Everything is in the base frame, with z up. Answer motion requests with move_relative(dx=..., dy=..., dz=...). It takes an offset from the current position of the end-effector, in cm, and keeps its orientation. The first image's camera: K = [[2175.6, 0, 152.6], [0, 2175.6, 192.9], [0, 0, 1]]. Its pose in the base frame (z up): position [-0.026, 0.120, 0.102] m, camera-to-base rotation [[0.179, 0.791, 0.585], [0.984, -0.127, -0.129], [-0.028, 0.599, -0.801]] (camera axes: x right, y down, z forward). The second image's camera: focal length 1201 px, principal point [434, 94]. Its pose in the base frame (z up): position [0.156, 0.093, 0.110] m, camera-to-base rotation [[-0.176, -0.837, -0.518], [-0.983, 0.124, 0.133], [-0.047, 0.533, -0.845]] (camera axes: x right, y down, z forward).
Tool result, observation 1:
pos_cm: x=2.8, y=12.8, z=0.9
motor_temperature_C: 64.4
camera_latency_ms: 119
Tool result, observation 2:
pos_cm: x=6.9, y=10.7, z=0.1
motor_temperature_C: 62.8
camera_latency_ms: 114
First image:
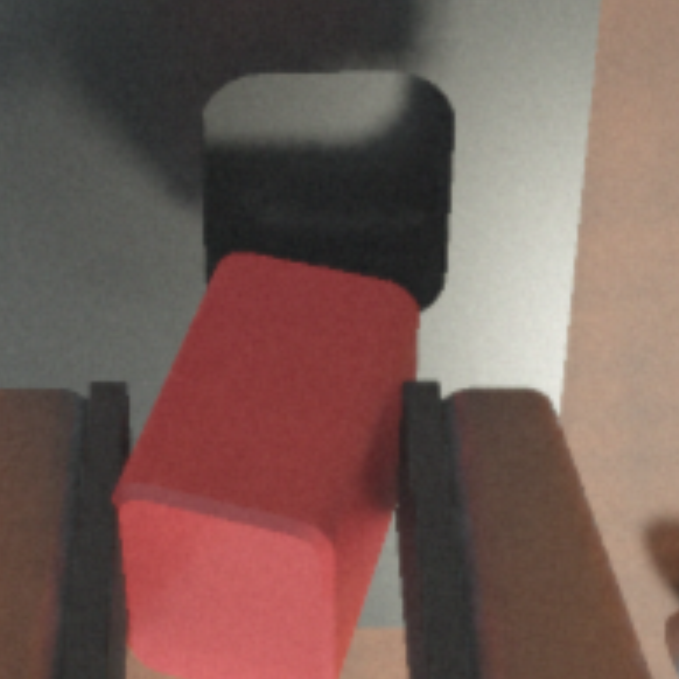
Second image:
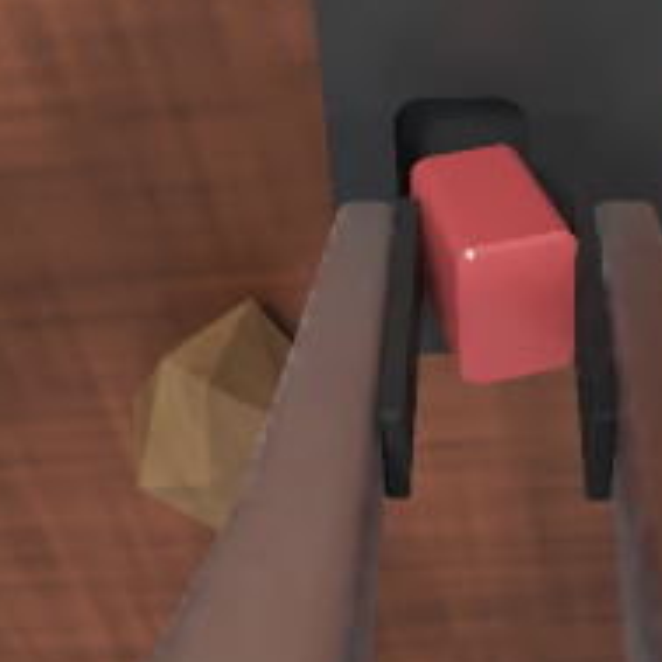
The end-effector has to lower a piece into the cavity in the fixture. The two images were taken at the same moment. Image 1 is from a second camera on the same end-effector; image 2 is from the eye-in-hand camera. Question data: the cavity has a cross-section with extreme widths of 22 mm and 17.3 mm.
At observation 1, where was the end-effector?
x=2.8, y=12.8, z=0.9
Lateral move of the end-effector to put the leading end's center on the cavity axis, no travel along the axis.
move_relative(dx=-0.2, dy=0.1, dz=0.0)
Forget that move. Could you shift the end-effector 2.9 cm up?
move_relative(dx=0.0, dy=0.0, dz=2.9)
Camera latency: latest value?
114 ms
